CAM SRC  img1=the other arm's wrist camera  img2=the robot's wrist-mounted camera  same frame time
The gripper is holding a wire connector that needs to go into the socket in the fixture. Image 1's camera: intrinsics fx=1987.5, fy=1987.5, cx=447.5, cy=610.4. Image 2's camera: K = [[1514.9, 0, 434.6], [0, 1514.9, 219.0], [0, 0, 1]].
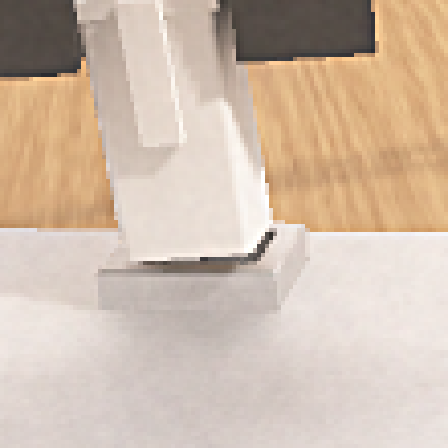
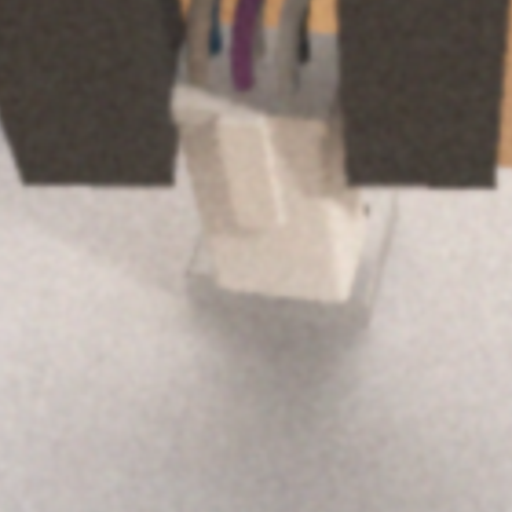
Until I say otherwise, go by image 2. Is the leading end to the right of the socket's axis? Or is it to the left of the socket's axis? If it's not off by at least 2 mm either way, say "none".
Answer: none
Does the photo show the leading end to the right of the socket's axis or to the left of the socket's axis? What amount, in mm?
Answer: 0.4 mm left
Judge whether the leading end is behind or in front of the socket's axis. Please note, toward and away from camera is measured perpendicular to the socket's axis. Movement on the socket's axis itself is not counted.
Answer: in front
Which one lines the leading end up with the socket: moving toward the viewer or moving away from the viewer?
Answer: away
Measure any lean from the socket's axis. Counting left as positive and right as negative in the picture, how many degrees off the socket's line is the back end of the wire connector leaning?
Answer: 4.3°
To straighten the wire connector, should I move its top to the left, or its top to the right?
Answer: Top to the right
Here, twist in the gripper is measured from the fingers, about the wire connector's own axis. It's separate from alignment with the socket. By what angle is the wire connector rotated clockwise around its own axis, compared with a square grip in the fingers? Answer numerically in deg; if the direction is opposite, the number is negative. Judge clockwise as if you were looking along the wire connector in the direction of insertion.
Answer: +10.7
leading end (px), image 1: (199, 242)
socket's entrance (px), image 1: (203, 245)
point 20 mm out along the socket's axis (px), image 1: (184, 63)
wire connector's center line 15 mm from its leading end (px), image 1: (174, 103)
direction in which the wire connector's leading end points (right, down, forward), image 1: [0.11, 0.87, 0.48]
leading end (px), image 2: (292, 256)
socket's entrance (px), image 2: (294, 230)
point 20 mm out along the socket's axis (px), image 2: (286, 102)
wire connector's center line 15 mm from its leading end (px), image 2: (274, 160)
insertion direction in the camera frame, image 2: [-0.03, 0.64, 0.77]
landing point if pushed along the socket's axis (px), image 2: (293, 269)
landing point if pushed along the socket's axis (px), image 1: (202, 261)
